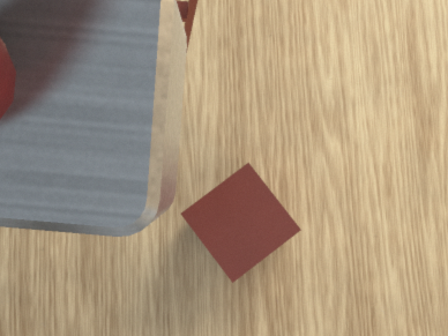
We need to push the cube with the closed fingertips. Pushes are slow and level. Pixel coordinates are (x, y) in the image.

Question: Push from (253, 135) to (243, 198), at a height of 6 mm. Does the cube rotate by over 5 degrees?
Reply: No.
